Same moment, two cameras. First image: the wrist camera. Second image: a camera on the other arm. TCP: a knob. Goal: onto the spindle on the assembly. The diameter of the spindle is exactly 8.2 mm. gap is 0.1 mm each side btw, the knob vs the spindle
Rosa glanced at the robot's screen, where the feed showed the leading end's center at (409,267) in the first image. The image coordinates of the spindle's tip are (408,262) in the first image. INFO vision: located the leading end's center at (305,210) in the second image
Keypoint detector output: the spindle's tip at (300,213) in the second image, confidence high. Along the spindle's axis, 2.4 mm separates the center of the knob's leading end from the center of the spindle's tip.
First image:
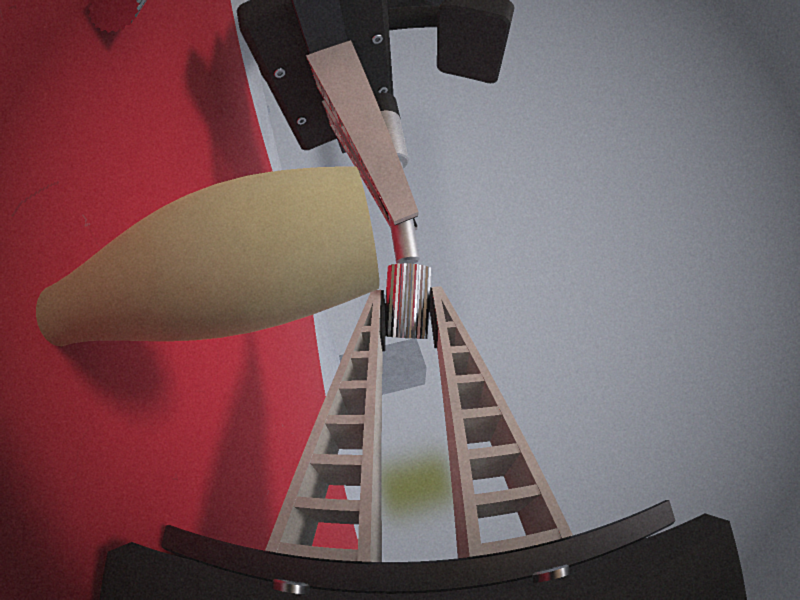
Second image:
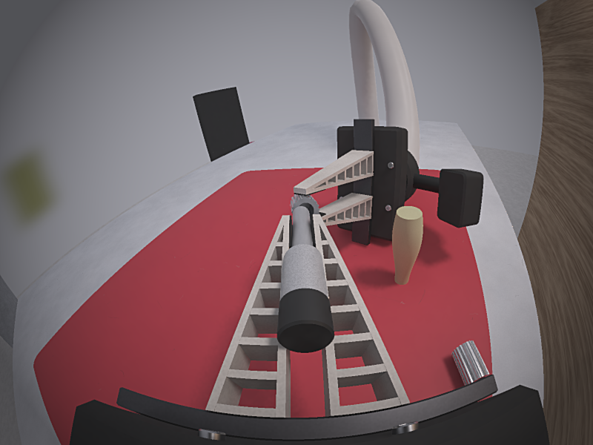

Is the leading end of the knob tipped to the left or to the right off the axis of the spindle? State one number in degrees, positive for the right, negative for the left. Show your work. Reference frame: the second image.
Leading end at (305,210)
20 mm back along its center line: (302,204)
If it were straight, that would be at (304,197)
The difference has a component of 2.6 px to the left
At about 1.72 px/mm, that's 2.6 / 1.72 = 1.5 mm
Its tail end leans asin(1.5 / 20) = 4° that way, so its leading end points to the right
So: +4
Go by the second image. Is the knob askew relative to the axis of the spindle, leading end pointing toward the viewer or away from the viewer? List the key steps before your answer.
Leading end at (305,210)
20 mm back along its center line: (302,204)
If it were straight, that would be at (304,197)
The difference has a component of 6.7 px away from the viewer
At about 1.6 px/mm, that's 6.7 / 1.6 = 4.2 mm
Its tail end leans asin(4.2 / 20) = 12° that way, so its leading end points toward the viewer
So: toward
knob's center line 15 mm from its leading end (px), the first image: (407,314)
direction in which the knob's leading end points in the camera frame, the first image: [0.06, -1.00, 0.08]
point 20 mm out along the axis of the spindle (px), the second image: (300,198)
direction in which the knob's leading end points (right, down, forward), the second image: [0.06, 0.25, -0.97]
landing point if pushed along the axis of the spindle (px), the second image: (305,212)
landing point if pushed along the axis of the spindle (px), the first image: (408,260)
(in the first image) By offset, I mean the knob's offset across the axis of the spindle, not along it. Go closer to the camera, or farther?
Farther.
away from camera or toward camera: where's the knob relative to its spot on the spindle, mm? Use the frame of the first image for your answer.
toward camera, 2.4 mm
